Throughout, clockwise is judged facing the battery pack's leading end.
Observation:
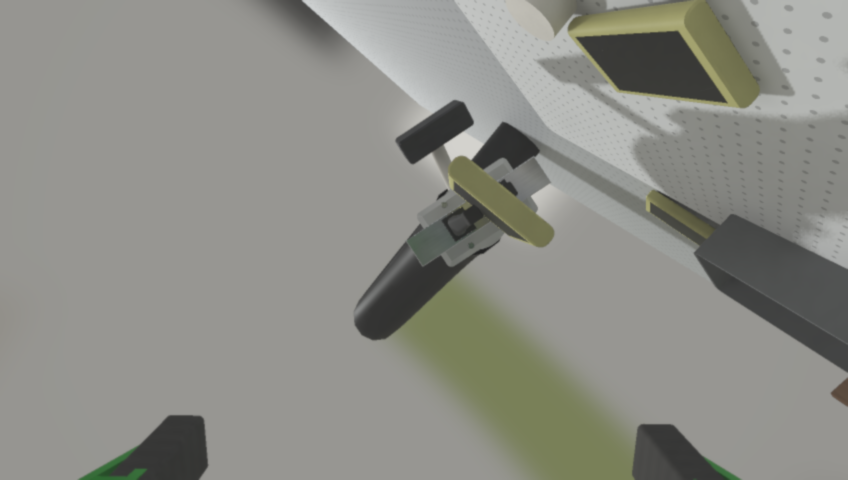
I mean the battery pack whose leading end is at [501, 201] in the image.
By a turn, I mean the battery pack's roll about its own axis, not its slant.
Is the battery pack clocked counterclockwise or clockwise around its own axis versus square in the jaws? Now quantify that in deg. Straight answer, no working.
17 degrees counterclockwise
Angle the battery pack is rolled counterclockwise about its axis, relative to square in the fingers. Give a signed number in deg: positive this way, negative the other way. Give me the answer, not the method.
17
